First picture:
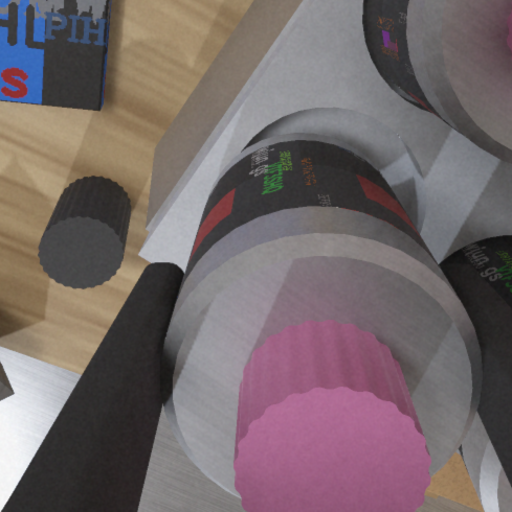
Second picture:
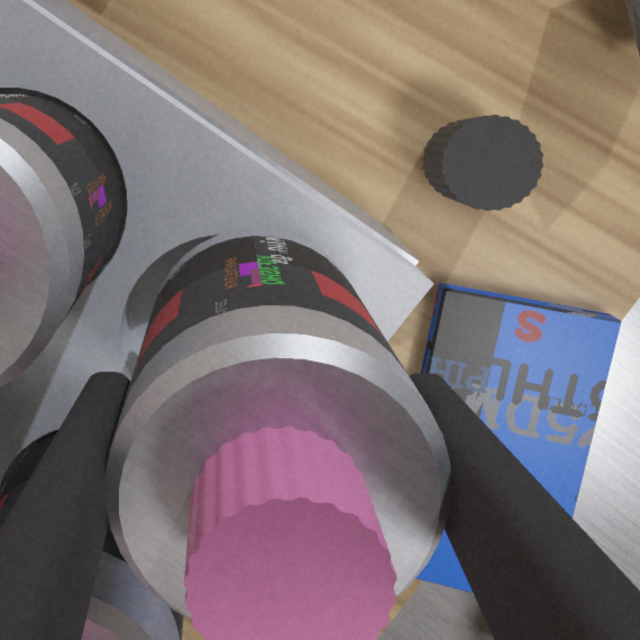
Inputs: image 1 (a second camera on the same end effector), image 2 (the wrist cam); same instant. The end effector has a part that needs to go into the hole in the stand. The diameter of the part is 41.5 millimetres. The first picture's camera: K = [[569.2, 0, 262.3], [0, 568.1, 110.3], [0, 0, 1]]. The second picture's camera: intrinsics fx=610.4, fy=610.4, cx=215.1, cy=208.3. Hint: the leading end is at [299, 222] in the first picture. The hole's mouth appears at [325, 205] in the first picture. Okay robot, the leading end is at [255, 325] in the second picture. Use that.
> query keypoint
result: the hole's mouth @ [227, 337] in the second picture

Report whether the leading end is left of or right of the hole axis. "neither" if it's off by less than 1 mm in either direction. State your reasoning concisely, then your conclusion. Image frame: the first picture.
Leading end at [299, 222], hole at [325, 205]
Gap along the axis ≈ 1.3 mm
Pushed straight in, it lands at [299, 220]
Its miss has a component of 28.2 px left
Scale that way ≈ 4.55 px/mm
Offset = 28.2 / 4.55 = 6.2 mm
Answer: Left

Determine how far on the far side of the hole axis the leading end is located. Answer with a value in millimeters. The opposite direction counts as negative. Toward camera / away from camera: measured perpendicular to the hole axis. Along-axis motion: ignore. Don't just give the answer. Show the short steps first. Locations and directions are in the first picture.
The first picture: leading end at [299, 222], hole at [325, 205]
The second picture: leading end at [255, 325], hole at [227, 337]
Let g be the gap along the axis, d the offset away from the first picture's camera, and s the offset to the right in the first picture
s ≈ -6.2 mm
In the first picture it looks 2.2 mm out along the axis: 0.38 g + 0.92 d + 0.06 s = 2.2
In the second picture it looks -2.5 mm out along the axis: 0.4 g - 0.9 d + 0.16 s = -2.5
Solving: g = 1.3 mm, d = 2.3 mm
Answer: 2.3

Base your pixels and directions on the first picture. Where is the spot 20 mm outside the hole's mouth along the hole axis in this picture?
[335, 245]

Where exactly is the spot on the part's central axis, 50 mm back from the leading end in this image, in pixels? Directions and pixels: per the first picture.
[319, 372]

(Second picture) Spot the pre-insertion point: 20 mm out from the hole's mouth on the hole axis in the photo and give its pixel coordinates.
[228, 385]

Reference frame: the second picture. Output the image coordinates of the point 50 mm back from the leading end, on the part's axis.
[276, 484]

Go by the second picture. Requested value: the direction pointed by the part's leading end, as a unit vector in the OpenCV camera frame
[0.01, -0.21, 0.98]

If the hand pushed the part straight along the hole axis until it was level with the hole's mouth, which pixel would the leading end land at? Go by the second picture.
[254, 322]
